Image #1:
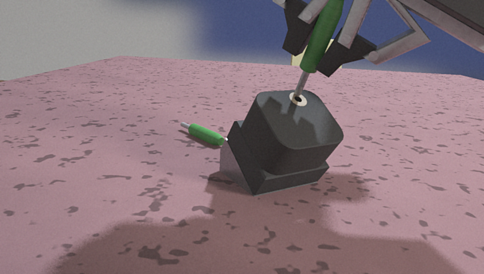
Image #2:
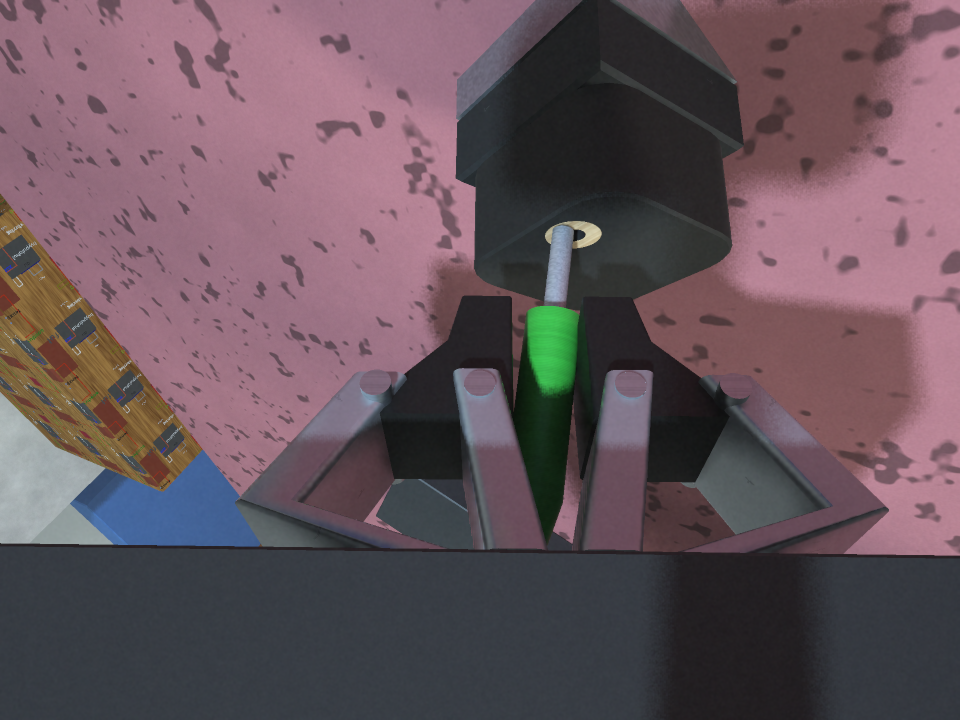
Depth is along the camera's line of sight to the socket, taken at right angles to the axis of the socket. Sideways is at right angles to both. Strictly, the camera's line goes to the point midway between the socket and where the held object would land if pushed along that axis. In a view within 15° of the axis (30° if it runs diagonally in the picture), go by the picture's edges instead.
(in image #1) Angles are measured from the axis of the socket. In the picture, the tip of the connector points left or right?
right
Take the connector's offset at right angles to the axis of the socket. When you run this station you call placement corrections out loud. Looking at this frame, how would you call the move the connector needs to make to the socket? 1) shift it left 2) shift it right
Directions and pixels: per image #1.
2
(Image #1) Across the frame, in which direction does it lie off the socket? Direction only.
left
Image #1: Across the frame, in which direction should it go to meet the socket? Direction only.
right
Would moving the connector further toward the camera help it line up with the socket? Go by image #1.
Yes
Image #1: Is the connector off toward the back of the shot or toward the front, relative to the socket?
Toward the back
